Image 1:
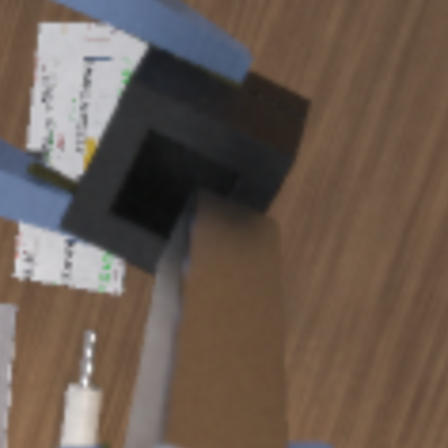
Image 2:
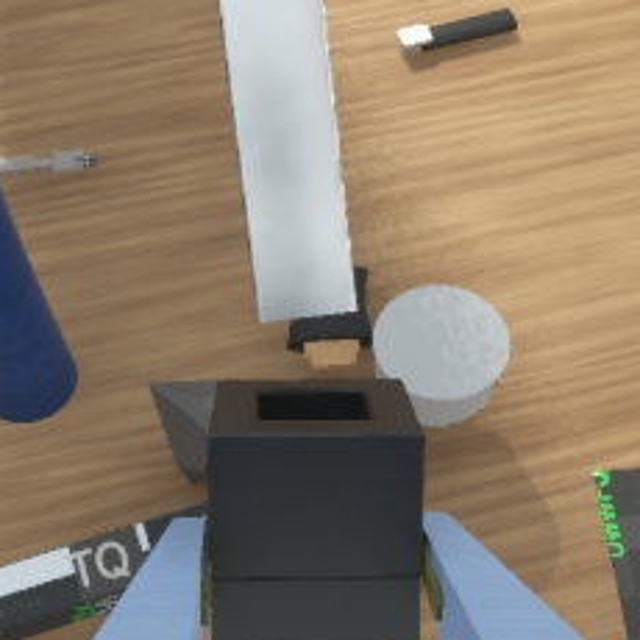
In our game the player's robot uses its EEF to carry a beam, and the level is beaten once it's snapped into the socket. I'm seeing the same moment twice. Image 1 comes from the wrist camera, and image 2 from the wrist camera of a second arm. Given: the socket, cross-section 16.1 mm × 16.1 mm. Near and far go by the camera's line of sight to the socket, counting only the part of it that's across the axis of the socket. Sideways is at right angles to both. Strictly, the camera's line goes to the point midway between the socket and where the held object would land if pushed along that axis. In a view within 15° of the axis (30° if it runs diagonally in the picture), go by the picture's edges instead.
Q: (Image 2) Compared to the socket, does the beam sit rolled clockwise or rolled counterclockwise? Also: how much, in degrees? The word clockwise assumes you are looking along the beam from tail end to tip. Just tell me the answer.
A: 2° counterclockwise
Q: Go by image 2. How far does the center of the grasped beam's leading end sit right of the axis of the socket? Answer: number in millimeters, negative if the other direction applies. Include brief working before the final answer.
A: Tip at (305, 310), socket at (312, 403)
Gap along the axis ≈ 12.2 mm
Pushed straight in, it lands at (305, 387)
Its miss has a component of 7.9 px left
Scale that way ≈ 6.56 px/mm
Offset = 7.9 / 6.56 = 1.2 mm
Answer: -1.2
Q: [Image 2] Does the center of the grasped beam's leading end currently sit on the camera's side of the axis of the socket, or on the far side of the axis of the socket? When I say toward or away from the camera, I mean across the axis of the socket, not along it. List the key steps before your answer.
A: Image 2: tip at (305, 310), socket at (312, 403)
Image 1: tip at (219, 245), socket at (174, 195)
Let g be the gap along the axis, d the offset away from image 2's camera, and s the offset to the right in image 2
s ≈ -1.2 mm
In image 2 it looks 14.4 mm out along the axis: 0.96 g + 0.27 d = 14.4
In image 1 it looks 9.6 mm across the axis (right is positive): 1.0 d - 0.08 s = 9.6
Solving: g = 12.3 mm, d = 9.5 mm
Answer: Far side
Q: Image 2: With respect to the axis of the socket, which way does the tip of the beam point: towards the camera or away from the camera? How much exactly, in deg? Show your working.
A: If it were straight, the beam would be seen about 79° from end-on
It's seen about 82° from end-on
Its tail end leans 82 - 79 = 3° away from the camera, so its tip points towards the camera
Answer: 3° towards
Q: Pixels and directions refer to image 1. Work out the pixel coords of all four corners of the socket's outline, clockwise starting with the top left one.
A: (150, 131), (239, 176), (197, 257), (110, 213)
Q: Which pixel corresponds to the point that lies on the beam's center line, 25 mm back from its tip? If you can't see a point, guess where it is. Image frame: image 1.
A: (214, 299)
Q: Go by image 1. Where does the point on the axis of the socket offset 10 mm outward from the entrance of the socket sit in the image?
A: (164, 217)
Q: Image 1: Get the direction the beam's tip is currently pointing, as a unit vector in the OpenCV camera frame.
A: [0.02, -0.33, 0.94]
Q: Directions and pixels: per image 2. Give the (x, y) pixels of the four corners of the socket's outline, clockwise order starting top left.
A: (259, 389), (363, 389), (371, 418), (257, 419)
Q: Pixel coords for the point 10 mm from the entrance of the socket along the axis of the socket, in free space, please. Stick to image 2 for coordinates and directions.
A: (313, 338)
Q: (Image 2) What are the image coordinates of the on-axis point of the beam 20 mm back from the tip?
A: (289, 178)
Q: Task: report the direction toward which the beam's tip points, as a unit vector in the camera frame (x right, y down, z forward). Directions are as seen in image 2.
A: [0.11, 0.97, 0.20]
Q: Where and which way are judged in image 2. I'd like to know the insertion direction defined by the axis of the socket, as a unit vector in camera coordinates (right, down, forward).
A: [0.00, 0.97, 0.26]
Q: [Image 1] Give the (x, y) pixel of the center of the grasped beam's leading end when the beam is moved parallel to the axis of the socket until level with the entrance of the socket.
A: (228, 216)
